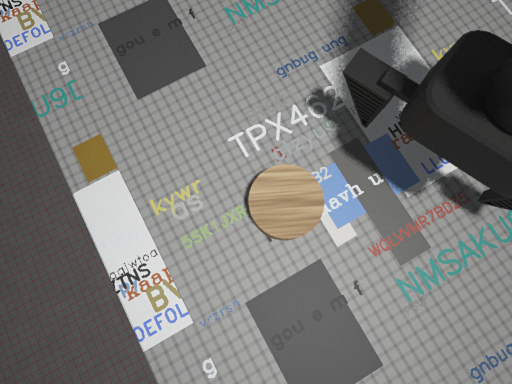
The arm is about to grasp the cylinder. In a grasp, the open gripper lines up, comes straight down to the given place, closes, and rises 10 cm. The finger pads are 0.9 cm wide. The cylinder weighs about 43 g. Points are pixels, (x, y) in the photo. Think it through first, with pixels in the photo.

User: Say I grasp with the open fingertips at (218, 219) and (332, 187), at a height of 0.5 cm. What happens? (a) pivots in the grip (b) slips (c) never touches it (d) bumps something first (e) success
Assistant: Way in: clear.
The fingers overlap it by 2.1 cm from their tips.
Width at the pads: 5.9 cm
Once gripped, the pads press on it head-on.
Weight: about 43 g
Center of mass: (284, 203), 0.3 cm horizontally from the middle of where it's gripped
The pads can hold that.
Answer: e
